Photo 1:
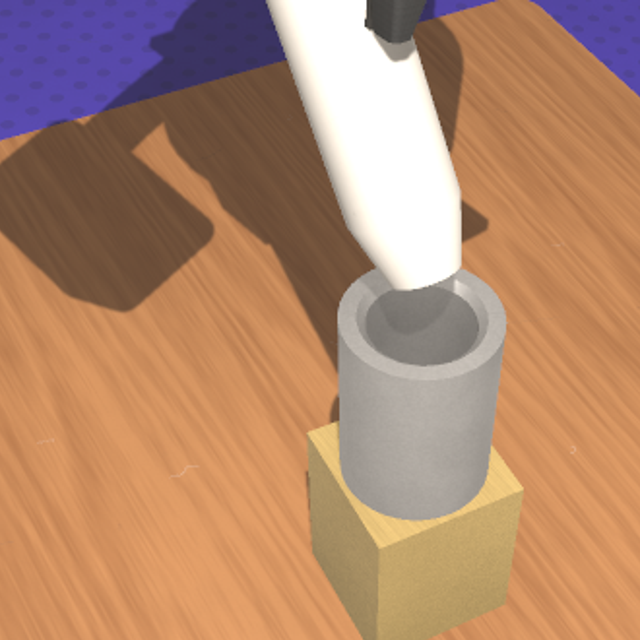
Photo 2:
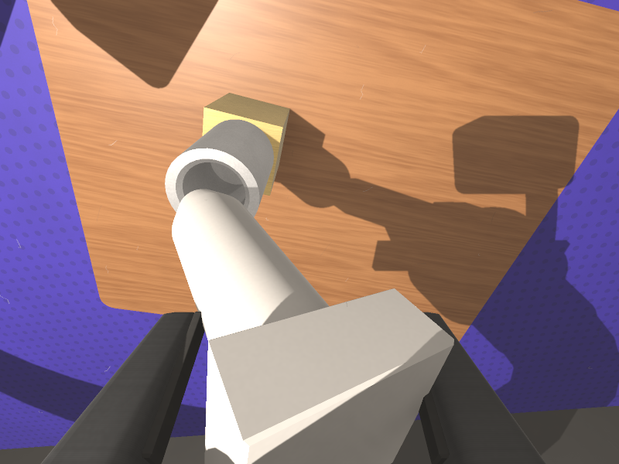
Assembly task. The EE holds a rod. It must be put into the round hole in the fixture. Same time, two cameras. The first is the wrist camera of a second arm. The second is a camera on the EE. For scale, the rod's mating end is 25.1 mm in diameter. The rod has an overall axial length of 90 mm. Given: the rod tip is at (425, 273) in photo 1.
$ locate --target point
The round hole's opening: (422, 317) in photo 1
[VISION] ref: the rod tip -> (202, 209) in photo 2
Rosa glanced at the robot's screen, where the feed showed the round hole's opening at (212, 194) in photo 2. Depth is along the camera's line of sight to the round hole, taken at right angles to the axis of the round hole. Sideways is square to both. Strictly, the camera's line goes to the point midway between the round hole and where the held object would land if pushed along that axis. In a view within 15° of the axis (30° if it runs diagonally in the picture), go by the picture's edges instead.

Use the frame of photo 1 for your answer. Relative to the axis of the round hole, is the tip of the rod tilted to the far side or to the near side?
near side

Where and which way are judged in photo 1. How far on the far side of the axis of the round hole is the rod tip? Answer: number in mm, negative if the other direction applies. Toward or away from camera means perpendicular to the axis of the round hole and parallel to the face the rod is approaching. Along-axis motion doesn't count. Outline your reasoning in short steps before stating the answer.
Photo 1: tip at (425, 273), round hole at (422, 317)
Photo 2: tip at (202, 209), round hole at (212, 194)
Let g be the gap along the axis, d the offset away from photo 1's camera, and s the offset to the right in photo 1
s ≈ 0.1 mm
In photo 1 it looks 9.5 mm out along the axis: 0.71 g + 0.7 d = 9.5
In photo 2 it looks -0.1 mm across the axis (right is positive): 0.99 d - 0.11 s = -0.1
Solving: g = 13.5 mm, d = -0.1 mm
=> -0.1

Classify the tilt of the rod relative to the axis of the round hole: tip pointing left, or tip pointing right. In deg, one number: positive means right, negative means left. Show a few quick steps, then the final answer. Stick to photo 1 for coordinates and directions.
Tip at (425, 273)
50 mm back along its center line: (348, 43)
If it were straight, that would be at (436, 74)
The difference has a component of 92.7 px left
At about 5.24 px/mm, that's 92.7 / 5.24 = 17.7 mm
Its rear end leans asin(17.7 / 50) = 21° that way, so its tip points right
=> 21
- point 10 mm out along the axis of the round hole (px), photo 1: (424, 285)
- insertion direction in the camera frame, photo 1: [-0.09, 0.62, 0.78]
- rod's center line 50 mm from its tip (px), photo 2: (250, 292)
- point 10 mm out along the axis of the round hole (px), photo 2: (205, 205)
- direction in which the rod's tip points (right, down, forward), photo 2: [-0.51, -0.46, 0.73]
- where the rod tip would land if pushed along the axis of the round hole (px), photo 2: (212, 194)
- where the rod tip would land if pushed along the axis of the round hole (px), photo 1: (422, 317)
